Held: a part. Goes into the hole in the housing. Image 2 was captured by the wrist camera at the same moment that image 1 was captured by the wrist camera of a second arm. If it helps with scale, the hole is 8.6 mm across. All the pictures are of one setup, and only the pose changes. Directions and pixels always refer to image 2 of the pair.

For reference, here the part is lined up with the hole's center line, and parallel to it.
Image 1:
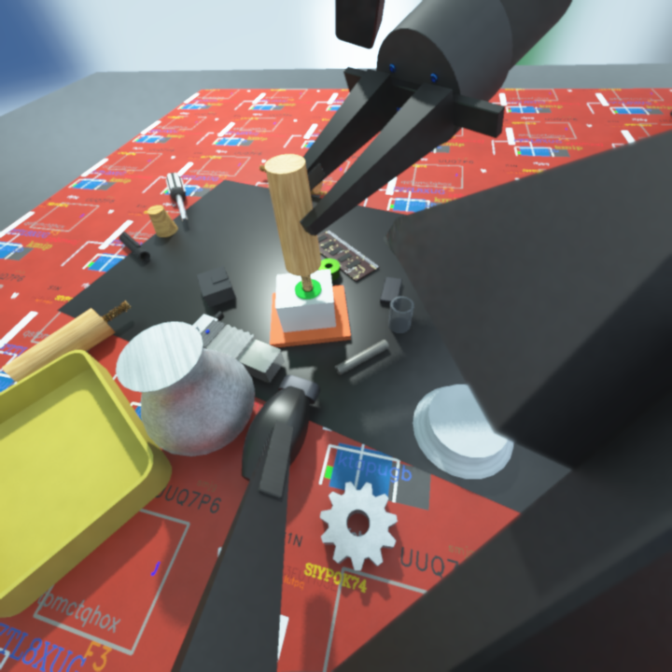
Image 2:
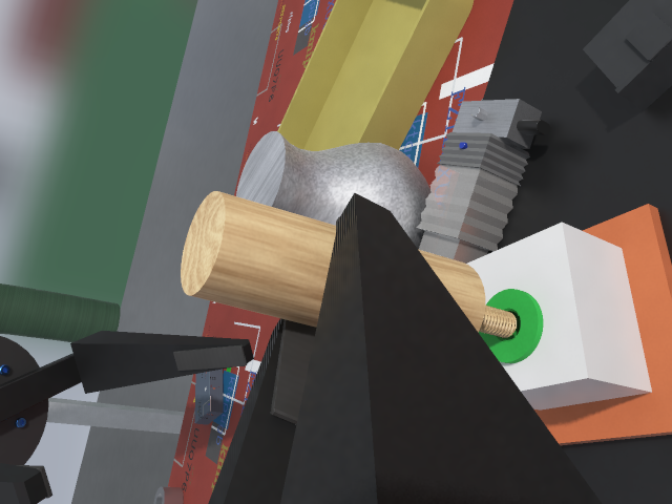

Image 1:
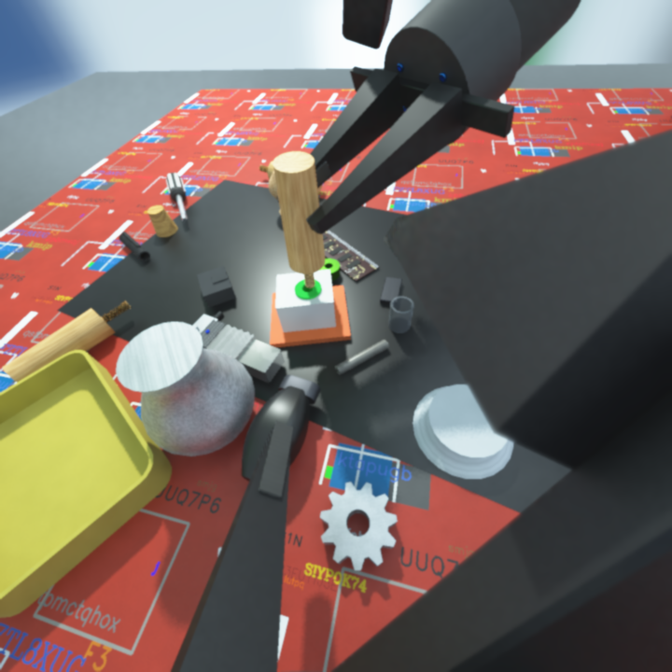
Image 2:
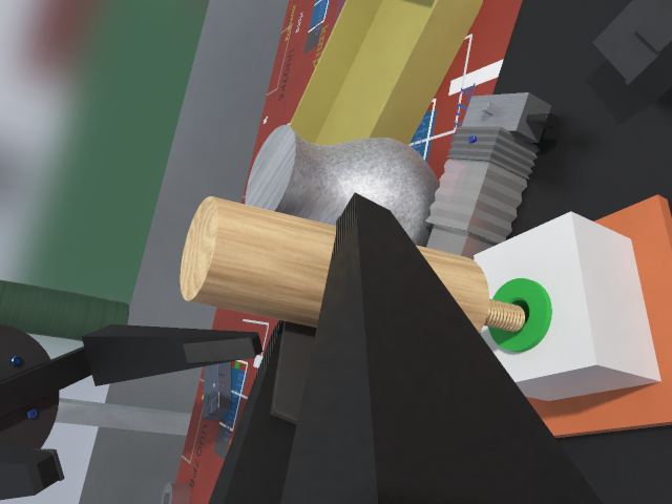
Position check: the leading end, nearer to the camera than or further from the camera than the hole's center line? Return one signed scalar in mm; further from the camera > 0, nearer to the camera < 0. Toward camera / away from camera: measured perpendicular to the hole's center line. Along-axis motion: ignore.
-2.1
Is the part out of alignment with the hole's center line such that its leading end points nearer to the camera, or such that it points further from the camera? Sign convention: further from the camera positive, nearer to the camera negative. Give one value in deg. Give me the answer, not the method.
-1
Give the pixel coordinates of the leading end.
[514, 318]

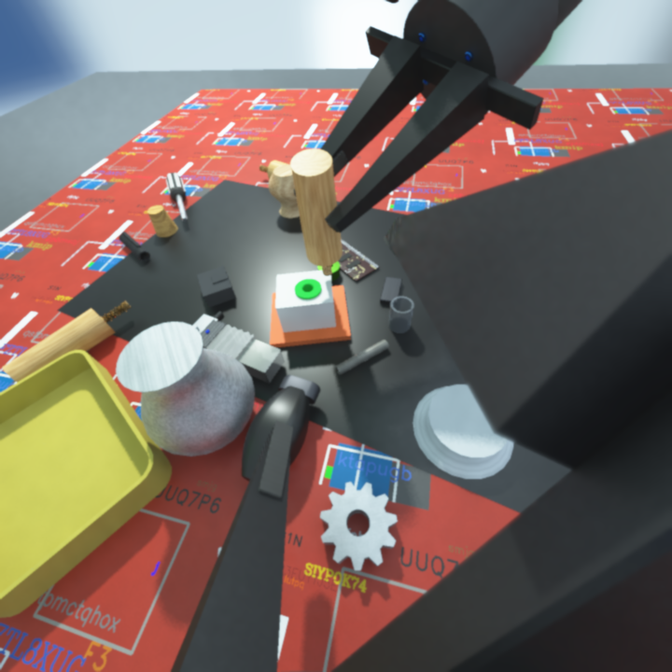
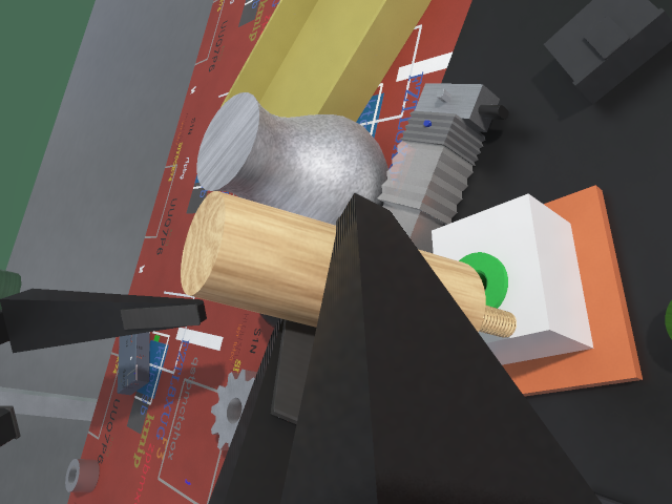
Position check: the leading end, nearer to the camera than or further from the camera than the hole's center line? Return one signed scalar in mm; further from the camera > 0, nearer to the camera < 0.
-18.7
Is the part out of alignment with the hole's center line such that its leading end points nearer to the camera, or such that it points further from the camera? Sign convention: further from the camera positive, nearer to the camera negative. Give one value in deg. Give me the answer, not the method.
-9
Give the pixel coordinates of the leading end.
[506, 324]
